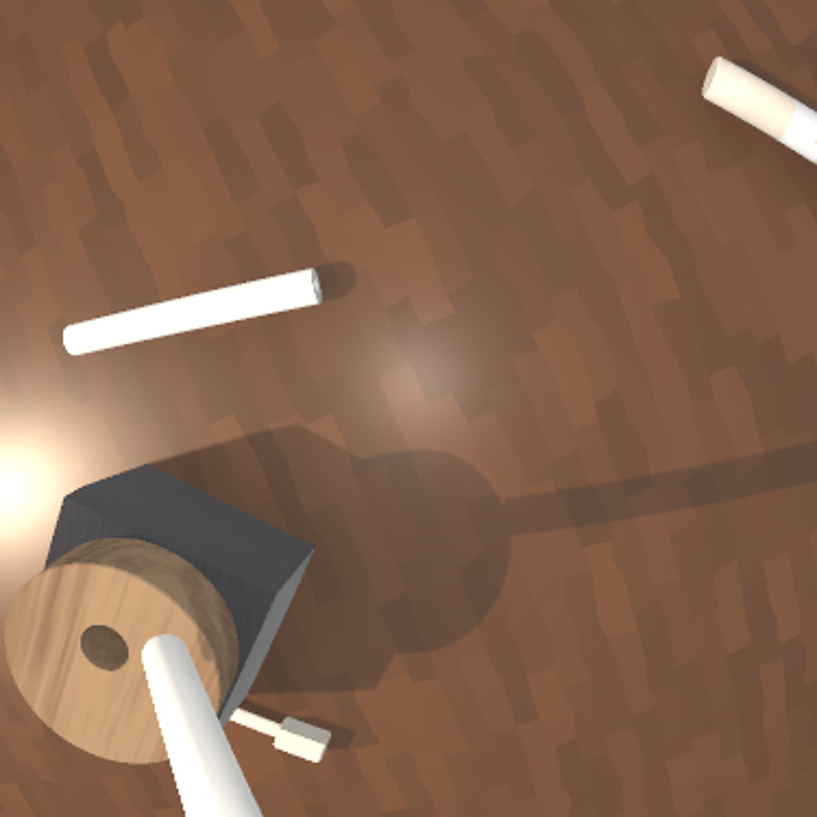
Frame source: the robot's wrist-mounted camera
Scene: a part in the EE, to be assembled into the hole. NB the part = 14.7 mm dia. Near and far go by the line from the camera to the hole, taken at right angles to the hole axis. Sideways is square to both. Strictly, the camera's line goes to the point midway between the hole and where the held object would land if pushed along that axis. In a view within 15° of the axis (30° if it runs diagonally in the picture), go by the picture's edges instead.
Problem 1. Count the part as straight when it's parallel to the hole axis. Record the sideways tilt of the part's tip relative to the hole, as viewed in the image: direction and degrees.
Left, 19.6°
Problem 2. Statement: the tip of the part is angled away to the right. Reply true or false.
false
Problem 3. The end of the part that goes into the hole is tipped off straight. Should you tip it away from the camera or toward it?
toward
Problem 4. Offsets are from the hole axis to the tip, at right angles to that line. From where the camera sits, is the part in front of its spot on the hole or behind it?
in front
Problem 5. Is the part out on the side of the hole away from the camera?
No
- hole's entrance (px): (104, 648)
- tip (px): (164, 654)
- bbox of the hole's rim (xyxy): [80, 625, 128, 670]
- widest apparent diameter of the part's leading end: 46 px
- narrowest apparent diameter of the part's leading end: 40 px
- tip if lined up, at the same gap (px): (94, 658)
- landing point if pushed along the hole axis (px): (172, 643)
